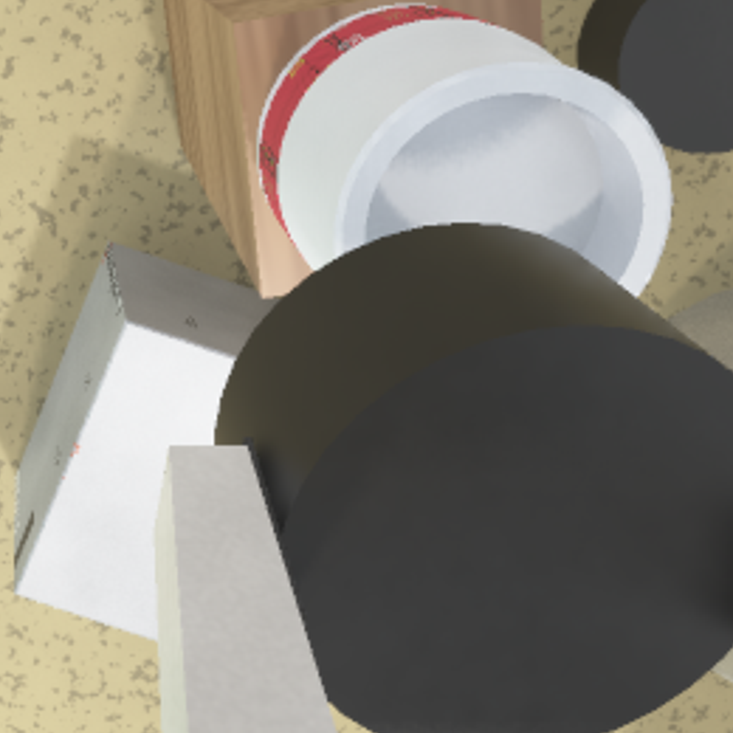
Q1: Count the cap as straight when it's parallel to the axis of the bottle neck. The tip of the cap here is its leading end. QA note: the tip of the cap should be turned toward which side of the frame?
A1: Right

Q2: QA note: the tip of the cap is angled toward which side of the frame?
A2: Left

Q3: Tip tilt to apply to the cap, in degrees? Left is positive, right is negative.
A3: -5.3°

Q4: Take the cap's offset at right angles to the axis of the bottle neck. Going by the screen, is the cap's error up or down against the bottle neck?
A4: The error is down on the screen.

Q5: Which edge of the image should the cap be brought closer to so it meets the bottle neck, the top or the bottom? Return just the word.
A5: top

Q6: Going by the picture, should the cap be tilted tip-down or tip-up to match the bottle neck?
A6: tip-down

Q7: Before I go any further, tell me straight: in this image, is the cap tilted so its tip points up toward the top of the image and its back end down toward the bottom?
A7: Yes

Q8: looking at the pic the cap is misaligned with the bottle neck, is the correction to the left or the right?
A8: to the right

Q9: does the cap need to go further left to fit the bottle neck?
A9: no
